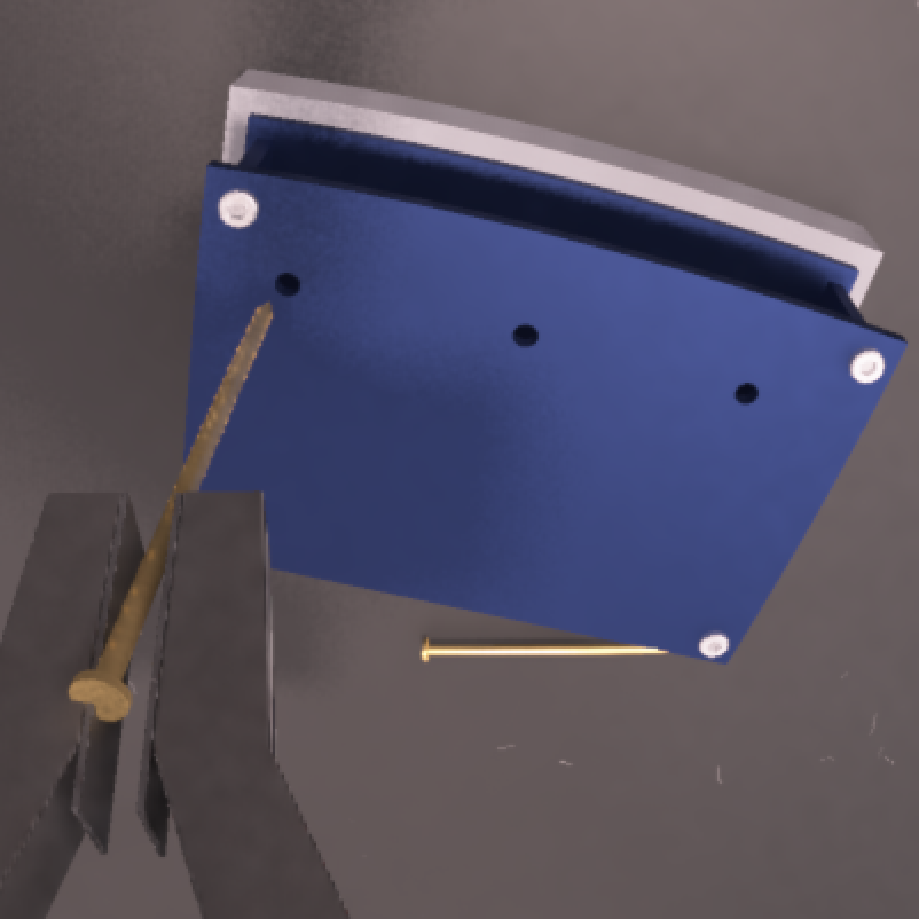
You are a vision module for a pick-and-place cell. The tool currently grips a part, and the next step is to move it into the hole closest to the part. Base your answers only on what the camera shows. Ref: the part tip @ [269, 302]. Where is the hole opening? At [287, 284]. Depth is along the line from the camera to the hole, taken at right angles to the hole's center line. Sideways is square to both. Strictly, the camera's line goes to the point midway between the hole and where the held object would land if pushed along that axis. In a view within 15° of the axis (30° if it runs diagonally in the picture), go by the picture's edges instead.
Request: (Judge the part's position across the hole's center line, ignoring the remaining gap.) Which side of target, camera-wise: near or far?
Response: Far.
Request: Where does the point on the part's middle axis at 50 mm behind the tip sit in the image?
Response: [174, 515]
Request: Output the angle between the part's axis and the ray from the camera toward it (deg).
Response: 29°
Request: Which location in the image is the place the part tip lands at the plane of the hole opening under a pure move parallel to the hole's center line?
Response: [275, 289]
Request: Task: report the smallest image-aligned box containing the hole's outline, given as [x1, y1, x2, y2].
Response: [274, 272, 300, 296]
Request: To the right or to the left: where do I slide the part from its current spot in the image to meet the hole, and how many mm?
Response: To the right, 1.4 mm
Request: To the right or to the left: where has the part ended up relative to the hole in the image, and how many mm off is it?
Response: To the left, 1.4 mm
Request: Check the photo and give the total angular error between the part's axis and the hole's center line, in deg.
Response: 0°
